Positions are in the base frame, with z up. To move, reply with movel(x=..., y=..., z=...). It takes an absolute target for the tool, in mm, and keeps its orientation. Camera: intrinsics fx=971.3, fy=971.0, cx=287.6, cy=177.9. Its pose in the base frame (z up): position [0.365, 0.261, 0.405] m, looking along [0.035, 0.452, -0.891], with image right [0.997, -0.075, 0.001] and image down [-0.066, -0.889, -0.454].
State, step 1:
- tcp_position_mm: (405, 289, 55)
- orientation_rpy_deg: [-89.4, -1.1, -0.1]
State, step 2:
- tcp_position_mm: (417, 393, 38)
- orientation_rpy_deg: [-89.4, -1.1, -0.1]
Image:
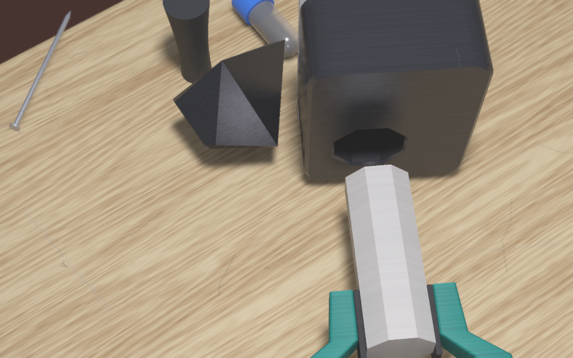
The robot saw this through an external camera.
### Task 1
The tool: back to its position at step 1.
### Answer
movel(x=405, y=289, z=55)
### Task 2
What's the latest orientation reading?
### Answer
[-89.4, -1.1, -0.1]
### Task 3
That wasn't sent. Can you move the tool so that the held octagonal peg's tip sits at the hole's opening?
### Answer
movel(x=416, y=410, z=36)
